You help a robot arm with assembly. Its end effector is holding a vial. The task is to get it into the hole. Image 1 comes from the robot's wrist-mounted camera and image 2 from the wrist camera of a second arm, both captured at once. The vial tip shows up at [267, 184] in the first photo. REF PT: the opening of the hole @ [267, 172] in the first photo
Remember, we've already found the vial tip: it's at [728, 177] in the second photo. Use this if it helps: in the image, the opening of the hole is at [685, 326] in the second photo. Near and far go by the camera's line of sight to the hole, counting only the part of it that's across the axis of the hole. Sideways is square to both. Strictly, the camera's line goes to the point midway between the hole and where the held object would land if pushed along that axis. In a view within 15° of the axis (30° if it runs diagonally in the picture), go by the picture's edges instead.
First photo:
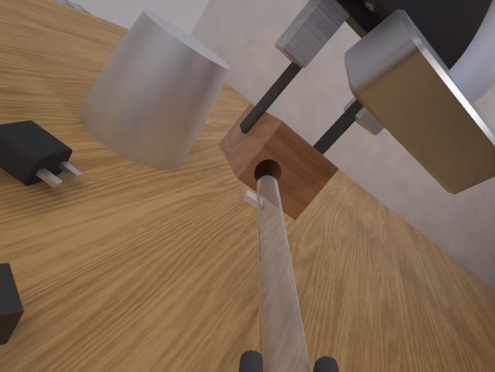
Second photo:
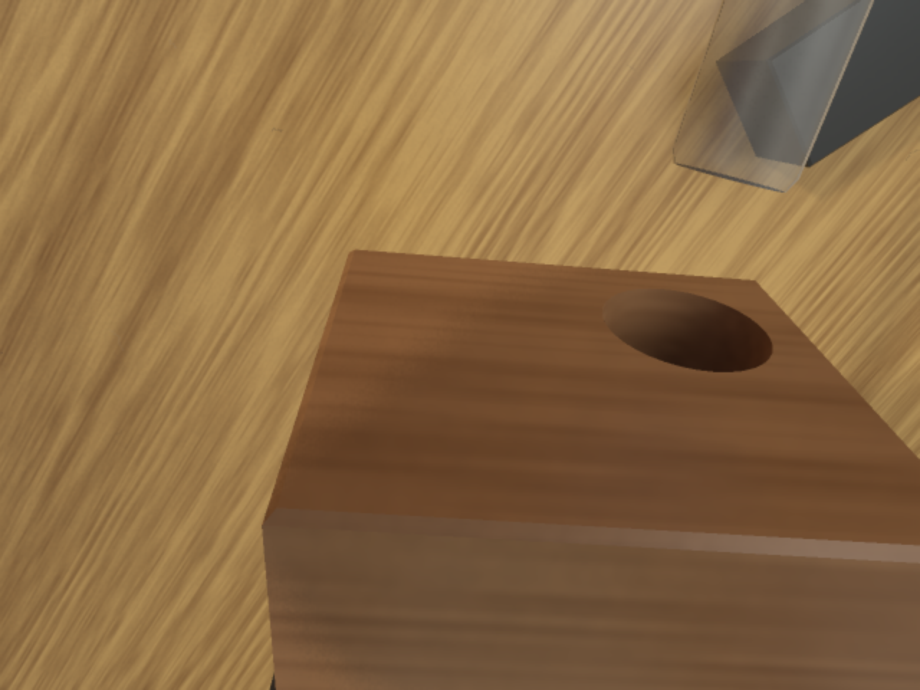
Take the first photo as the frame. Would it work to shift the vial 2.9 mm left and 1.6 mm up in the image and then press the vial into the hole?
No. That move goes the wrong way. Tilt the vial's rear end 12° right, pivoting on its tip. Shift the vial 2.9 mm right and 1.6 mm up in the image. Then guide it straight in.
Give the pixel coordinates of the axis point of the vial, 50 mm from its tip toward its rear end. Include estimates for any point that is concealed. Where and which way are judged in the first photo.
[273, 248]
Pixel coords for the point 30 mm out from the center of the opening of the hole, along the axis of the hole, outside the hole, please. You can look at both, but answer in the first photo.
[288, 197]
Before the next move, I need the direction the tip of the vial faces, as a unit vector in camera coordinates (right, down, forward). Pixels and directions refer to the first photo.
[0.03, -0.35, 0.93]
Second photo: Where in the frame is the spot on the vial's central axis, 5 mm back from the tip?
[756, 103]
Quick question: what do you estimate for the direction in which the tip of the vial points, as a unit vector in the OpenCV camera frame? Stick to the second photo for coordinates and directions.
[-0.23, 0.91, 0.36]
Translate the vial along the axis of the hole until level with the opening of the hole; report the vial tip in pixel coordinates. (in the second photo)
[688, 307]
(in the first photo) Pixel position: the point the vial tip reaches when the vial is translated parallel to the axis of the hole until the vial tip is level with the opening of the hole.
[261, 176]
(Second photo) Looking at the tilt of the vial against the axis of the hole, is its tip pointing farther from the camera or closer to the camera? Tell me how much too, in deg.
Closer, 12°
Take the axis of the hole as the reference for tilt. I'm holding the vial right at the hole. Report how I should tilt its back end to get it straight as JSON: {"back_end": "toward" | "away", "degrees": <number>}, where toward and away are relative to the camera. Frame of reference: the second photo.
{"back_end": "toward", "degrees": 12}
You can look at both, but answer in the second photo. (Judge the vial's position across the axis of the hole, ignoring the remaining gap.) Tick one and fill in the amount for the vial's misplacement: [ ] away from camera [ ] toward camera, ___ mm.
Away from camera, 3.3 mm
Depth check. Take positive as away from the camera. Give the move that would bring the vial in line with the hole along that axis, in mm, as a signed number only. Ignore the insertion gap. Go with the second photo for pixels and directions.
-3.3
